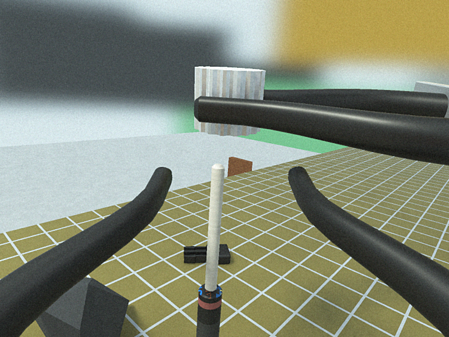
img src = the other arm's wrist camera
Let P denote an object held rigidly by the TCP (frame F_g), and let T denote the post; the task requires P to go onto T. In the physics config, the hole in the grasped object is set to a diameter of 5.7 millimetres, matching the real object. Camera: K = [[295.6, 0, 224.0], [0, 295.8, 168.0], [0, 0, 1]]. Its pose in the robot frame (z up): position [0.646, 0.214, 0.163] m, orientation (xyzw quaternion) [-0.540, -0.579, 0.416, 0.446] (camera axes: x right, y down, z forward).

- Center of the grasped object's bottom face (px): [227, 127]
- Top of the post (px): [218, 164]
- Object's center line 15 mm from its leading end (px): [229, 91]
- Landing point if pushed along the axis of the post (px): [224, 161]
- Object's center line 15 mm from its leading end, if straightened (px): [229, 91]

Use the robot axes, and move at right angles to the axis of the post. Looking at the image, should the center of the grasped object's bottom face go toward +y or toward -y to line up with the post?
-y

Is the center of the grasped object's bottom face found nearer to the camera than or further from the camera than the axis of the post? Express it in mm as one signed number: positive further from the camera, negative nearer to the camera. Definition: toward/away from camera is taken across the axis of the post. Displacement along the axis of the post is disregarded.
7.2

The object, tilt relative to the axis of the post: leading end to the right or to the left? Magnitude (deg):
1° right

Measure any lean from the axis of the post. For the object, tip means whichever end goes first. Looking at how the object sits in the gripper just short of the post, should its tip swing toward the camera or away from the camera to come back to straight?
Its tip should swing 6° toward the camera.

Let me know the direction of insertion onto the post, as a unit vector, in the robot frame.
[0.00, 0.00, -1.00]

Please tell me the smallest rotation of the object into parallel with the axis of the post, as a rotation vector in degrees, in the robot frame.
[-1, -6, 0]
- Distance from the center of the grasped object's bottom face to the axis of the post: 7.6 mm
